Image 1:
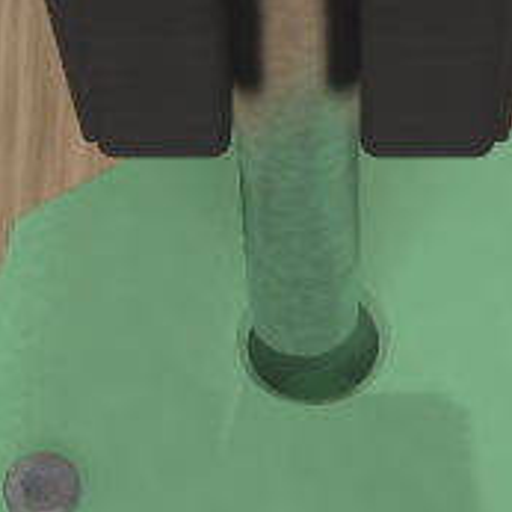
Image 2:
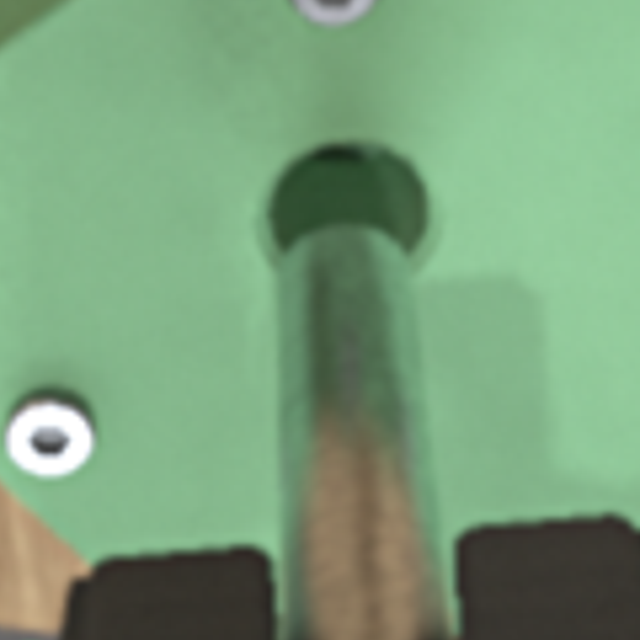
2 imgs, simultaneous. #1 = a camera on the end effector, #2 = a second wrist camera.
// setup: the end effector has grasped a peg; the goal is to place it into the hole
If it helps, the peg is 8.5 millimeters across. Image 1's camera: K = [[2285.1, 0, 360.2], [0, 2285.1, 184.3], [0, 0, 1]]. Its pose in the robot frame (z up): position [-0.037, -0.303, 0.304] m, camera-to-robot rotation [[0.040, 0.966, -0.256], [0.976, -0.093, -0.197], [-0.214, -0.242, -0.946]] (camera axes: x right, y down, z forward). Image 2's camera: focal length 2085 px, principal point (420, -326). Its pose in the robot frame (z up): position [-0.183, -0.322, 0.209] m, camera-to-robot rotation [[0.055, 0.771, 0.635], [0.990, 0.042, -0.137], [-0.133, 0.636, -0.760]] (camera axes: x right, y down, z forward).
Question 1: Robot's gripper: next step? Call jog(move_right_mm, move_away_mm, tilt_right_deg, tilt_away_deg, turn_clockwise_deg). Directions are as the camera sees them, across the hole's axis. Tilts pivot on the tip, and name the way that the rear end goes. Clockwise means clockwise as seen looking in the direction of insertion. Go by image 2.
jog(0.6, -0.7, 0, 0, 0)
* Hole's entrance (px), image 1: (313, 337)
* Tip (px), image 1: (303, 308)
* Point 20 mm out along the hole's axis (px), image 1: (308, 196)
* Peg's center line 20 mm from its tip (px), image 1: (298, 160)
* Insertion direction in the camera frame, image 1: [0.00, 0.56, 0.83]
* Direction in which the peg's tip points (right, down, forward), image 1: [0.00, 0.56, 0.83]
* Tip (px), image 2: (344, 283)
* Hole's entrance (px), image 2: (349, 220)
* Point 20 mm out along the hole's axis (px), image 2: (364, 433)
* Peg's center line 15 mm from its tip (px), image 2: (355, 451)
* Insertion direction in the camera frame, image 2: [-0.07, -0.34, 0.94]
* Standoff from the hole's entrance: 6 mm
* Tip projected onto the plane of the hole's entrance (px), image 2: (340, 230)
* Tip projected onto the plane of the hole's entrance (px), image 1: (305, 345)
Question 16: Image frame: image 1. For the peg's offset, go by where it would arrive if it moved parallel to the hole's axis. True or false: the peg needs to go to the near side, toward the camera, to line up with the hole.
False
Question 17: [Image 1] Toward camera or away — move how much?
1 mm away from the camera.
